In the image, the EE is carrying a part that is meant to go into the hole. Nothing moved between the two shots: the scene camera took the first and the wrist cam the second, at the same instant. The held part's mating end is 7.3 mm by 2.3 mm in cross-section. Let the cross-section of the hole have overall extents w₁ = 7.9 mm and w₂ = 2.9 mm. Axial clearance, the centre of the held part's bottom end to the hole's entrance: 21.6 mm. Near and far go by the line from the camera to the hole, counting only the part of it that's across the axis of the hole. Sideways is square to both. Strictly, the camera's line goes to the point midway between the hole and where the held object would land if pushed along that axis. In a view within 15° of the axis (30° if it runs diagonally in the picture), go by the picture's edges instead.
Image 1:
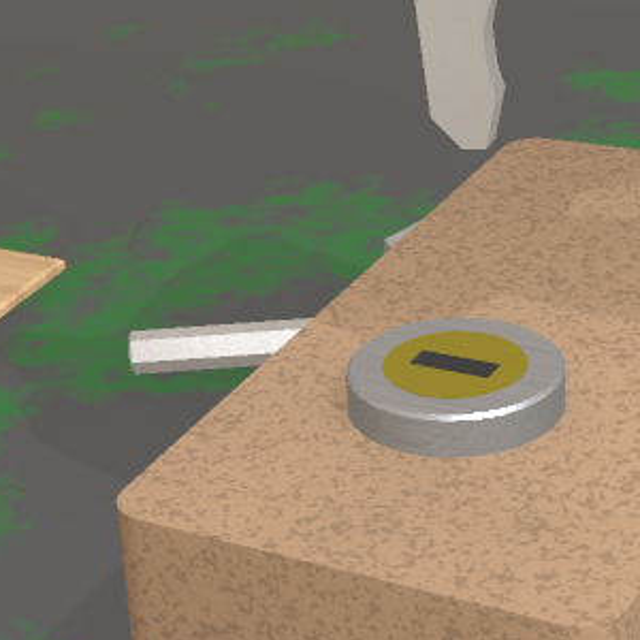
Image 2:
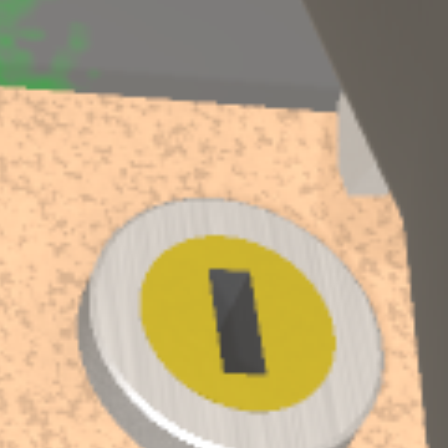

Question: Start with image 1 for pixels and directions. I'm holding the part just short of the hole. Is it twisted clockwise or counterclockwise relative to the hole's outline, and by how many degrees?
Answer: Counterclockwise, 4 degrees.
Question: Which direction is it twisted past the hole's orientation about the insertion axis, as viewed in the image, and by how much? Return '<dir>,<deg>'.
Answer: counterclockwise,4
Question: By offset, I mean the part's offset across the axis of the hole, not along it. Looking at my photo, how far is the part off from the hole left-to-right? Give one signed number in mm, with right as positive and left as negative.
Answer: +2.5 mm
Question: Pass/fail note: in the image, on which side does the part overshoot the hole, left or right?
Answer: Right
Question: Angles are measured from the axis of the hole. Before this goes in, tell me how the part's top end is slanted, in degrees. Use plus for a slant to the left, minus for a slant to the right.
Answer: +6°
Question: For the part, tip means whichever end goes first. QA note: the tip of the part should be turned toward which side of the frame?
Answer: Left
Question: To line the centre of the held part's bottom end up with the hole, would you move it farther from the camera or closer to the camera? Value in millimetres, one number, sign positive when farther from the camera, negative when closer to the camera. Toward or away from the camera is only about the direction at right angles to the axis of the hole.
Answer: -0.7
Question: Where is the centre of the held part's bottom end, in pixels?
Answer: [479, 144]
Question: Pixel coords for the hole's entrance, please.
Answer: [454, 364]
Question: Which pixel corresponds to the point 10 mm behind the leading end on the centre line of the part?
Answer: [465, 36]
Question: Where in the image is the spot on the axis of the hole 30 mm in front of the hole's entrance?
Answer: [448, 57]
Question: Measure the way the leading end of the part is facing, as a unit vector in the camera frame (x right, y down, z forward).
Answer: [0.23, 0.85, 0.48]
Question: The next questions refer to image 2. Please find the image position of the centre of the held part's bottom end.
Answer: [361, 180]
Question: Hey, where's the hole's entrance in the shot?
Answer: [236, 321]
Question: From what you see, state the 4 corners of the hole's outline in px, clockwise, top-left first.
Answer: [207, 268], [250, 271], [267, 376], [223, 372]
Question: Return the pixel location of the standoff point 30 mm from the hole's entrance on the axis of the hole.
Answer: [370, 72]
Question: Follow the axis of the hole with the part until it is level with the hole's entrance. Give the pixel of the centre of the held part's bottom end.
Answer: [265, 349]
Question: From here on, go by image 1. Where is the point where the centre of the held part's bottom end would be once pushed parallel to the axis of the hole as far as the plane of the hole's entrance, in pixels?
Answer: [482, 359]
